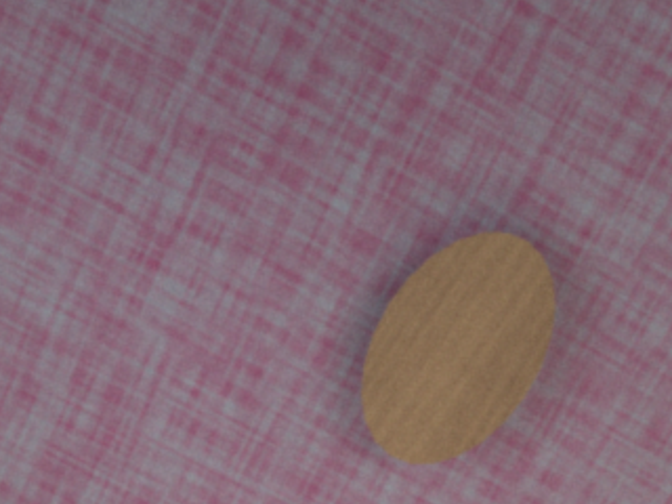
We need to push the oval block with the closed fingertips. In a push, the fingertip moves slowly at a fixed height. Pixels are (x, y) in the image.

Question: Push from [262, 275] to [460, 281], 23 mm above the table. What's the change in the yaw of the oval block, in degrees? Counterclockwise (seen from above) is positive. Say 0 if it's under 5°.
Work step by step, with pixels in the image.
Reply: In the image, it goes mostly right.
The center of mass is at [457, 349].
The push's line passes above the center of mass.
Pushing right, above the center of mass, turns it clockwise.
Answer: -28
